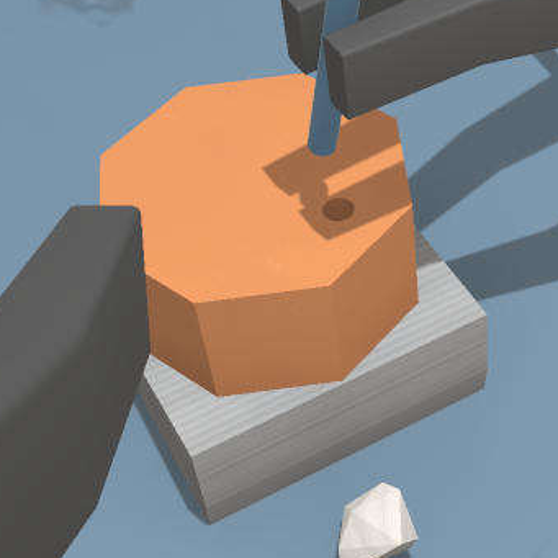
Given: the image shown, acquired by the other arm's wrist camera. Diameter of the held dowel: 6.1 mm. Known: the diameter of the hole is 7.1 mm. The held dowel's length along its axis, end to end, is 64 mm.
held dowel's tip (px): (322, 144)
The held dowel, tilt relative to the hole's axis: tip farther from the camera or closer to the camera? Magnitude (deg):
farther, 10°
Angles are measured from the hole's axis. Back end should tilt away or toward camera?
away
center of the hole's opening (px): (338, 209)
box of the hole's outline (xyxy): [322, 197, 354, 221]
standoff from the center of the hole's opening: 20.1 mm
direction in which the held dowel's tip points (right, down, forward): [-0.14, 0.52, 0.84]
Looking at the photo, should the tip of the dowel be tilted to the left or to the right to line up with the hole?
To the right.
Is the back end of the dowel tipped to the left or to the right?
right
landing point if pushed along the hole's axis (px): (330, 211)
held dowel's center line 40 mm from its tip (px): (341, 11)
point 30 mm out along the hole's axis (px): (325, 106)
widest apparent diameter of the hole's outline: 32 px
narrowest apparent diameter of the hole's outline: 23 px
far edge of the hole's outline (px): (336, 198)
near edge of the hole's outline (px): (339, 221)
